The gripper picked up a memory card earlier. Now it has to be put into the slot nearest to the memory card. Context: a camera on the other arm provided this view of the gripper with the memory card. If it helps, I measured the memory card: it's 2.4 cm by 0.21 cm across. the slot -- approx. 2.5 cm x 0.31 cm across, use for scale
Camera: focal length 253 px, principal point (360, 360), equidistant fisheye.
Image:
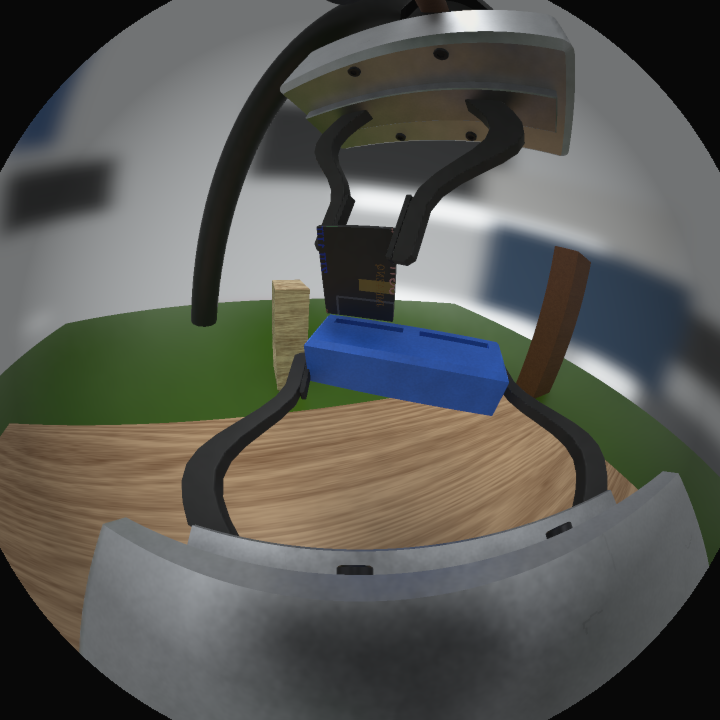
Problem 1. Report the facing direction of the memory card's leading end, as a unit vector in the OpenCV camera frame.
[0.03, 0.72, 0.70]
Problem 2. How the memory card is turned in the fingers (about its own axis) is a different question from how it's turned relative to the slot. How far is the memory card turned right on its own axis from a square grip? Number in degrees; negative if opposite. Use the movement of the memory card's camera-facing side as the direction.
20.3
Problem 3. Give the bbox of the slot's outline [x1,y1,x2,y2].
[333, 318, 403, 332]
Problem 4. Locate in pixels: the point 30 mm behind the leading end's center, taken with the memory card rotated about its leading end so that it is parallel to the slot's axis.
(359, 229)
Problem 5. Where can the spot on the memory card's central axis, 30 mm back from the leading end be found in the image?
(356, 232)
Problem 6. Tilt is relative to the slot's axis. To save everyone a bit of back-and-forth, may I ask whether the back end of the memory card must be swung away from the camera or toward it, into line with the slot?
Away
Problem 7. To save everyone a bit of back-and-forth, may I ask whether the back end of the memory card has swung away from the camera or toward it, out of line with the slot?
Toward
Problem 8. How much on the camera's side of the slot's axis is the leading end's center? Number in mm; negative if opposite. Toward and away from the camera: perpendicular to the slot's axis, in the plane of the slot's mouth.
-0.9
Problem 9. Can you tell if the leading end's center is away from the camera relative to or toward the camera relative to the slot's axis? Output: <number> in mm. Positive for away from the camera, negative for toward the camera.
0.9
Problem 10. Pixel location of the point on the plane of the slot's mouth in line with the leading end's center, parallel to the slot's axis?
(359, 323)
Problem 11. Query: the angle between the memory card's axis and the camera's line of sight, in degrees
55.7°
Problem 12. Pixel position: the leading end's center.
(359, 315)
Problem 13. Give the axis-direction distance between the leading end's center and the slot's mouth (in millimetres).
3.1 mm
